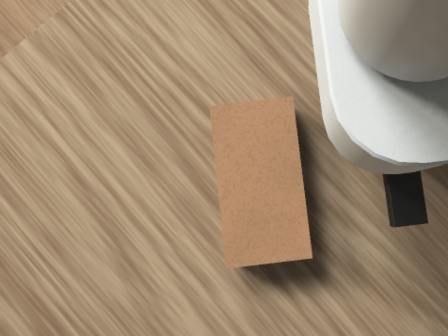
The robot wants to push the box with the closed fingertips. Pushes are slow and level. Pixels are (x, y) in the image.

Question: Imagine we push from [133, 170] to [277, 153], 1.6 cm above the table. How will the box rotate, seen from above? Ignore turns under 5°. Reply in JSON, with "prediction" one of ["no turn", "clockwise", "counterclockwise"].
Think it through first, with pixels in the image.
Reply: In the image, it goes mostly right.
The center of mass is at [262, 181].
The push's line passes above the center of mass.
Pushing right, above the center of mass, turns it clockwise.
Answer: {"prediction": "clockwise"}
